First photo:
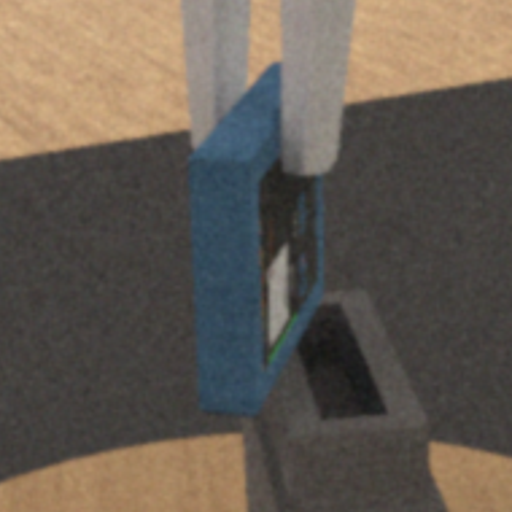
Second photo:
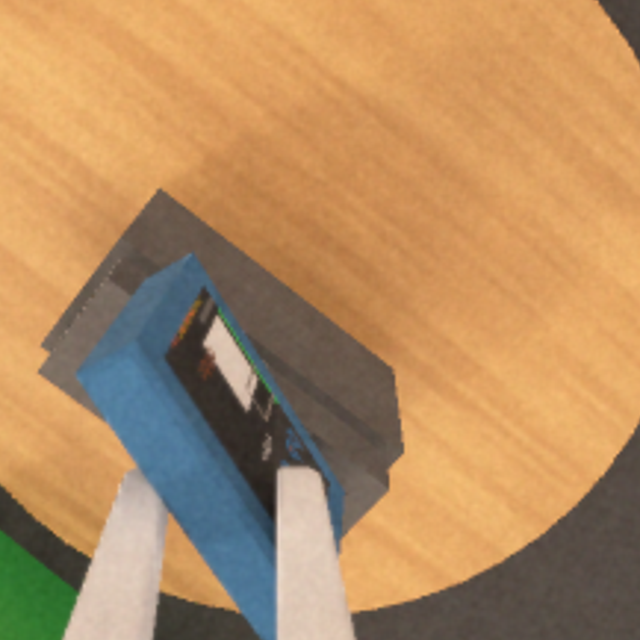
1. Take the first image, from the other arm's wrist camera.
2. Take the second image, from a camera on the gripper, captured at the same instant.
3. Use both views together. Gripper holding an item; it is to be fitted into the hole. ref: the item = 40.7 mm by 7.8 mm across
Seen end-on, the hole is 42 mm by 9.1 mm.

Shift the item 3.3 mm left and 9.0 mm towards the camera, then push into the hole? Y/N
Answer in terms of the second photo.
No. That move goes the wrong way. Swing the item's tail end 2.3° right, pivoting on its leading end. Roll it 20.6° counterclockwise, as seen from its tail end. Shift the item 3.3 mm left and 9.0 mm away from the camera. Then slide it straight in.

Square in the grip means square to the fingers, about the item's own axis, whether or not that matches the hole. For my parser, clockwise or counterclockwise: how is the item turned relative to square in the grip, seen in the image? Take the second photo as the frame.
counterclockwise

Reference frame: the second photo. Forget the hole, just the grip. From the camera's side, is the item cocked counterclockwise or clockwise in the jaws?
counterclockwise

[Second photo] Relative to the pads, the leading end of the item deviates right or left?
right
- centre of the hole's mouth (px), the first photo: [331, 356]
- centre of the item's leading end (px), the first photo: [265, 355]
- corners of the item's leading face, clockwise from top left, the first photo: [277, 301], [315, 303], [251, 417], [209, 413]
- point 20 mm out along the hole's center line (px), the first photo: [327, 222]
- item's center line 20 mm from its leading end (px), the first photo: [262, 221]
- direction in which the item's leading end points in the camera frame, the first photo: [0.03, 0.87, 0.49]
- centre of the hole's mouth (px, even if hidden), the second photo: [214, 432]
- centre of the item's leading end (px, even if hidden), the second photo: [248, 386]
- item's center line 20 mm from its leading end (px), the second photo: [228, 449]
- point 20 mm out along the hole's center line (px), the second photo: [196, 500]
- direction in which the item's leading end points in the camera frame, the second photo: [0.09, -0.35, 0.93]
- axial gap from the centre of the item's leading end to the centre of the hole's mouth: 1.5 mm
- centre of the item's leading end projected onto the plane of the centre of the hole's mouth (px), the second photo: [249, 381]
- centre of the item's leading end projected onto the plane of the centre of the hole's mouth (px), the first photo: [266, 365]

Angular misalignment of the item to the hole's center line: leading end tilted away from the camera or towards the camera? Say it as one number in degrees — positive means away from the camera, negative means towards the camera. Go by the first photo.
1.9
